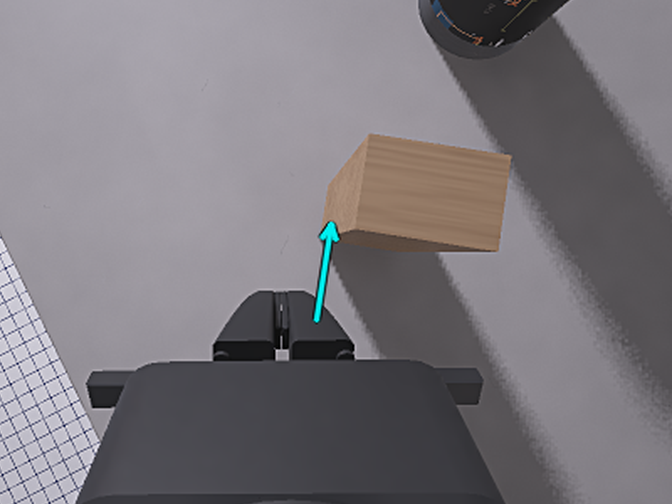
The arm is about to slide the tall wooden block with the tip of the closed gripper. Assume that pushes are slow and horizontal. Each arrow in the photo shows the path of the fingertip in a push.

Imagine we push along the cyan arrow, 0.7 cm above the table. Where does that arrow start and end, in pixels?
From (316, 320) to (331, 224)

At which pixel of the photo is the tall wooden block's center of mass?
(388, 209)

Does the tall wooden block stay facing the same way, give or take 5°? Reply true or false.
false
